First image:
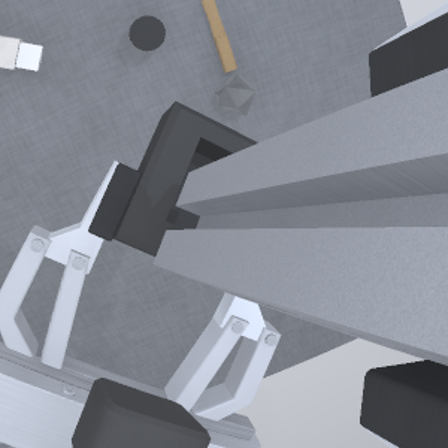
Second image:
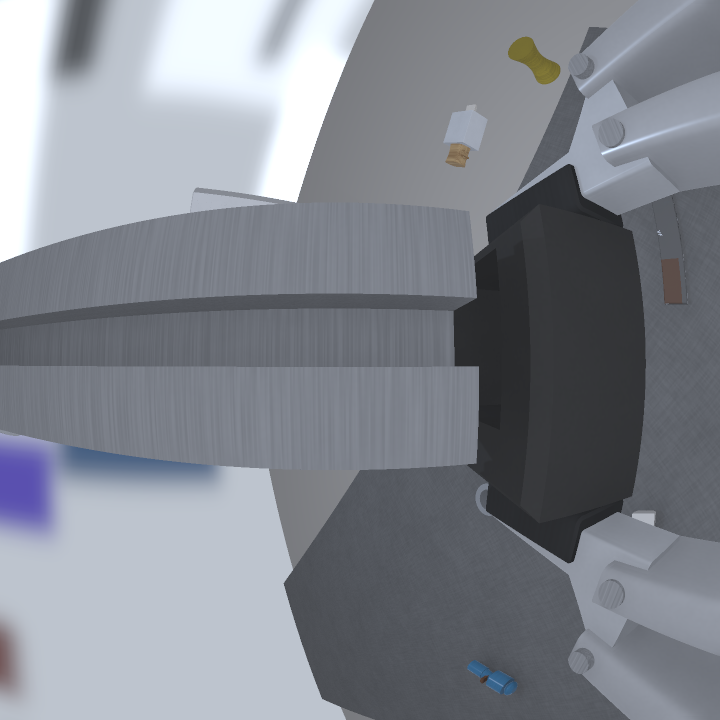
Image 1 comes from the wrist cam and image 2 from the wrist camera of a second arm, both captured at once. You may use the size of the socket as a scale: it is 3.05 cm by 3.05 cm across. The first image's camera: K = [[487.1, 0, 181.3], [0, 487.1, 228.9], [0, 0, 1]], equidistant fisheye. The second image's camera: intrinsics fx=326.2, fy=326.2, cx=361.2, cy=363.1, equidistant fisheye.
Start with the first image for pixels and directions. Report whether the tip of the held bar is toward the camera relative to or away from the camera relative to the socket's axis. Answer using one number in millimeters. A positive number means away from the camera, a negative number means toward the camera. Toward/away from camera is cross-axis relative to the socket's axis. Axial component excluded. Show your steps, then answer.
The first image: leading end at [214, 236], socket at [223, 197]
The second image: leading end at [440, 343], socket at [467, 342]
Let g be the gap along the axis, d the offset away from the first image's camera, and s the offset downward in the first image
s ≈ 12.2 mm
In the first image it looks -5.0 mm out along the axis: 0.34 g + 0.93 d - 0.1 s = -5.0
In the second image it looks 4.3 mm out along the axis: 0.93 g + 0.2 d - 0.31 s = 4.3
Solving: g = 10.4 mm, d = -7.9 mm
Answer: -7.9
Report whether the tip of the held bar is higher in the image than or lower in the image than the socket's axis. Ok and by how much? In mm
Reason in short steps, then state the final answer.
Leading end at [214, 236], socket at [223, 197]
Gap along the axis ≈ 10.5 mm
Pushed straight in, it lands at [204, 235]
Its miss has a component of 36.7 px down in the image
Scale that way ≈ 3.01 px/mm
Offset = 36.7 / 3.01 = 12.2 mm
Answer: lower, 12.2 mm
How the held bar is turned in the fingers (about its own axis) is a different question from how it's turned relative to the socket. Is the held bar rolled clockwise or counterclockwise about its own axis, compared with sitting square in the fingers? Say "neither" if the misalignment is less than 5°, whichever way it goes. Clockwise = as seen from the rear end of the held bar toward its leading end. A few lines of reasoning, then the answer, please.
Across its leading end, its midline runs from [197, 281] to [231, 191]
Square in the fingers, that would run from [213, 284] to [215, 187]
So it's rolled about 20° clockwise
Answer: clockwise
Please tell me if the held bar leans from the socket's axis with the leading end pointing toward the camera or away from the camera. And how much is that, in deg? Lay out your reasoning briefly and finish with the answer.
If it were straight, the held bar would be seen about 19° from end-on
It's seen about 19° from end-on
Its rear end leans 19 - 19 = 0°
Answer: 0°
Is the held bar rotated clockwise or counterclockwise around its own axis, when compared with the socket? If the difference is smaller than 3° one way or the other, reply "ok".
ok
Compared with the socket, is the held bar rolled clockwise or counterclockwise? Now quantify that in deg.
counterclockwise, 1°
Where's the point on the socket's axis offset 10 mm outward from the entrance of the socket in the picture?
[234, 195]
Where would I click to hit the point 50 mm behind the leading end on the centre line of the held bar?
[289, 238]
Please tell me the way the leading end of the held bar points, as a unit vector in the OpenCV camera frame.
[-0.26, 0.00, 0.97]
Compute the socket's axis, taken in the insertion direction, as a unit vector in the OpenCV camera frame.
[-0.26, 0.00, 0.97]
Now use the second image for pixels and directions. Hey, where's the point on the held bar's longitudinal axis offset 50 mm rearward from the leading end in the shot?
[141, 344]
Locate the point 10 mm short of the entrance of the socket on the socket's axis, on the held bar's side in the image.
[421, 341]
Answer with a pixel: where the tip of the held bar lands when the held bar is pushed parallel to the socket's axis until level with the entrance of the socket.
[499, 344]
